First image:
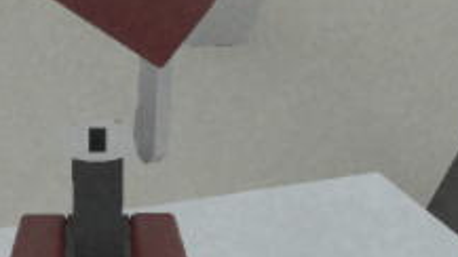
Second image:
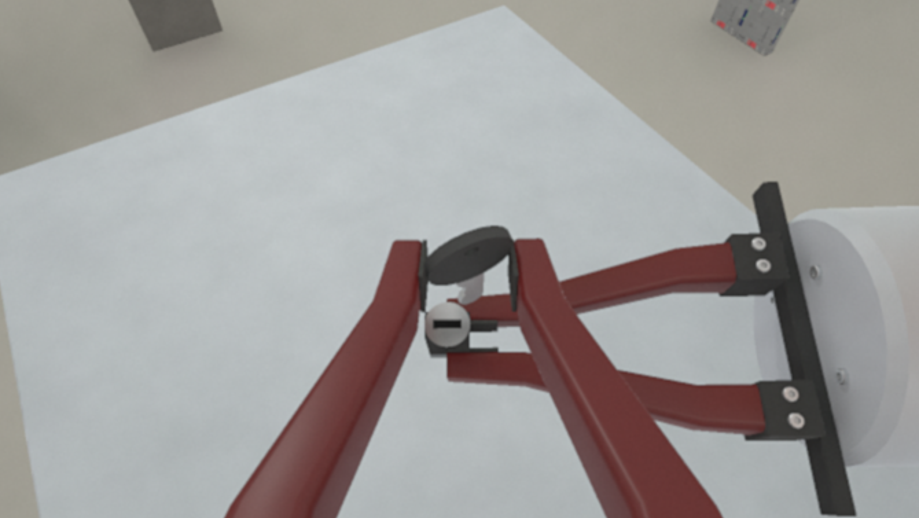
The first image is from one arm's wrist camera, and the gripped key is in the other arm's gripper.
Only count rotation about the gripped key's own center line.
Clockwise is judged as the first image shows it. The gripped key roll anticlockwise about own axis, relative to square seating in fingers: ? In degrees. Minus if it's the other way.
23
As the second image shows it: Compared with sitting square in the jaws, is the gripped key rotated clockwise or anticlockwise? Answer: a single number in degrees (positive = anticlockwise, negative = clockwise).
23
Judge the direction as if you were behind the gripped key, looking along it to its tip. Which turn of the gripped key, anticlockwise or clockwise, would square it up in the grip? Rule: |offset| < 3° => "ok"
clockwise
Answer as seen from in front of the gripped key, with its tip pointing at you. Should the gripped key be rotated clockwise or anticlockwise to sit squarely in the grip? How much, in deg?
23° anticlockwise
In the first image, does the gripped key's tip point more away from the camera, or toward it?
away
